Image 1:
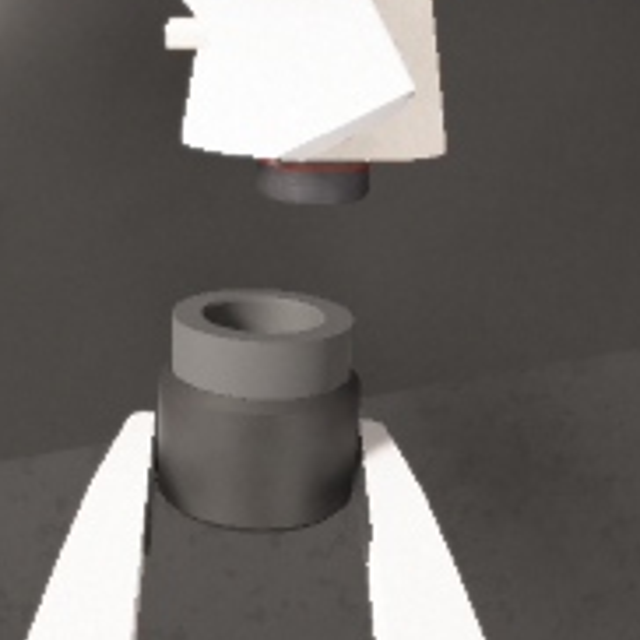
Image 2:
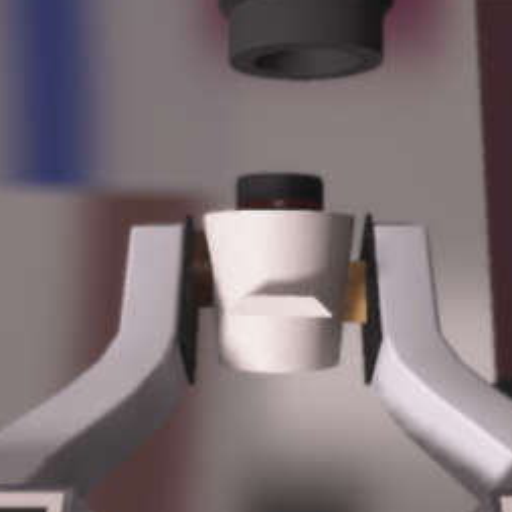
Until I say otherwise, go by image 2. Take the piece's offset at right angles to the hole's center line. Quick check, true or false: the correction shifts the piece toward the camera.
True

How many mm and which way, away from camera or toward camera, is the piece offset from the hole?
4.8 mm away from the camera.

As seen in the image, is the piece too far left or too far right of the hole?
Too far left

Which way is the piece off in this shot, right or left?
It's off to the left.
